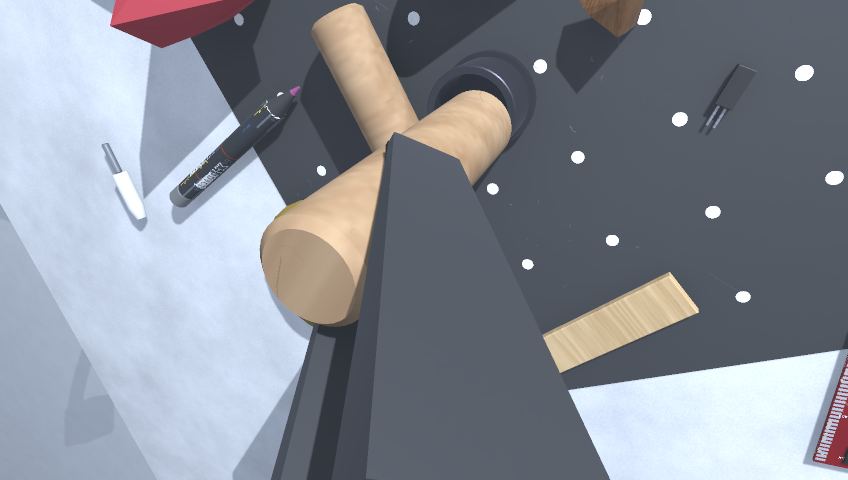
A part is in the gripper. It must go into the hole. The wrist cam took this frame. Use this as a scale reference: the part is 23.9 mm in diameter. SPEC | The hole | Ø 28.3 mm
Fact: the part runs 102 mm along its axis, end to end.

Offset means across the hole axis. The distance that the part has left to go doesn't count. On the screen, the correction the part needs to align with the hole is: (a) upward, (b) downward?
(b) downward

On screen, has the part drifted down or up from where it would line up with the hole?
Up

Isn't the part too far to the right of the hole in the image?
Yes

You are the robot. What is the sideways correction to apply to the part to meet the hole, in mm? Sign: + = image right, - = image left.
-8.0 mm

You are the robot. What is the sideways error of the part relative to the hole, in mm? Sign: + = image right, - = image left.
+8.0 mm

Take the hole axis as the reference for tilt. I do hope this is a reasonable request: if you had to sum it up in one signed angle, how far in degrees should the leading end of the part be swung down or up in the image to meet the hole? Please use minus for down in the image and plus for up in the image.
-2°
